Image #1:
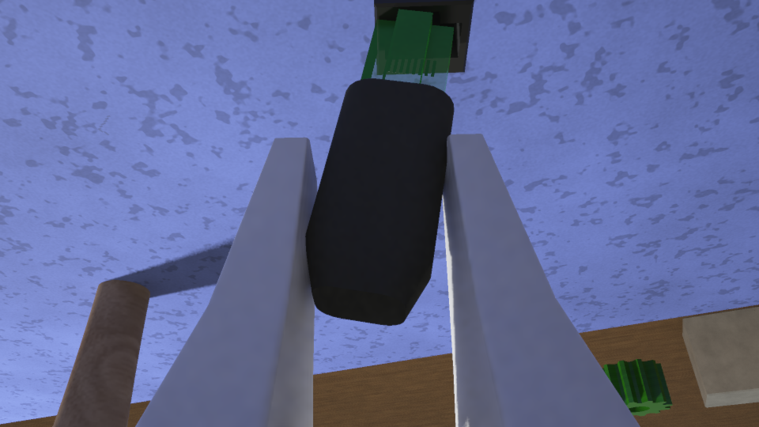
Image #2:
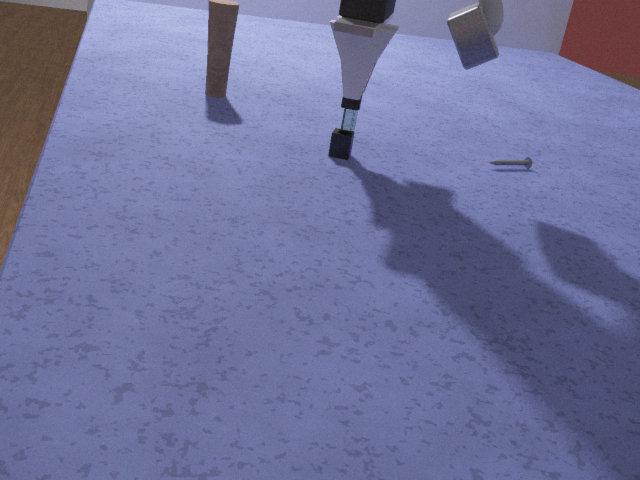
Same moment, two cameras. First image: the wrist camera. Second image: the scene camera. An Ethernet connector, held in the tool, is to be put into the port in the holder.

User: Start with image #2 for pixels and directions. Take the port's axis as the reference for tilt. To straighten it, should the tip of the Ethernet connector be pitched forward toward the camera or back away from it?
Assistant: The tip should be pitched back away from the camera.
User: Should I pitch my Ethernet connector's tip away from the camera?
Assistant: Yes.
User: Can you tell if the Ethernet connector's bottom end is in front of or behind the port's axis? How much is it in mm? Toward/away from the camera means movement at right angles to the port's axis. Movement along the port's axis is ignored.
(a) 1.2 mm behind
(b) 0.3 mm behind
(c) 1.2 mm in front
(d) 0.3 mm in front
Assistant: a
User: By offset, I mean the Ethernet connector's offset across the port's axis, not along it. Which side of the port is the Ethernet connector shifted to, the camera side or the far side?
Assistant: The far side, 1.2 mm.
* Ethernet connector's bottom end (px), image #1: (414,39)
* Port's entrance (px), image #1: (422,41)
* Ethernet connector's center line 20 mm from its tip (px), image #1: (393,139)
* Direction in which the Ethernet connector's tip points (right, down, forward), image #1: [0.17, -0.83, 0.53]
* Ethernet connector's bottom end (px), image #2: (346,130)
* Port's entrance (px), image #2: (343,132)
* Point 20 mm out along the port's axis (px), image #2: (348,103)
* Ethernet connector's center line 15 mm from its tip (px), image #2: (350,108)
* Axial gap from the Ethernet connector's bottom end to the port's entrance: 1.2 mm
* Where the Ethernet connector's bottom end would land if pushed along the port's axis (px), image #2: (345,132)
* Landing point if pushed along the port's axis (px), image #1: (414,34)
